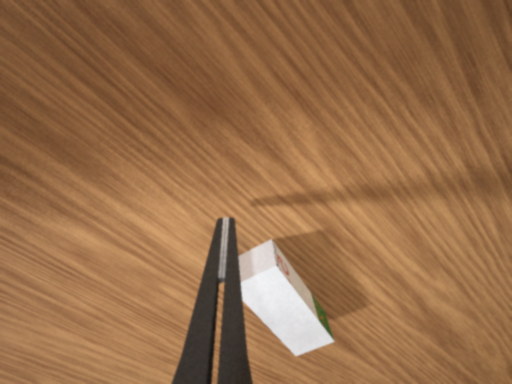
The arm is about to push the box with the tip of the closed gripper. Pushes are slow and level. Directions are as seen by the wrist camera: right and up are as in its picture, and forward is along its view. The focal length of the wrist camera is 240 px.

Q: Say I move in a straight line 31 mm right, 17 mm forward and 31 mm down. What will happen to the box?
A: It slides, and turns clockwise by about 15° (seen from above).

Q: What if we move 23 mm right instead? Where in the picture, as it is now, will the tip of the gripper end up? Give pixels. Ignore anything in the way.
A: (273, 220)
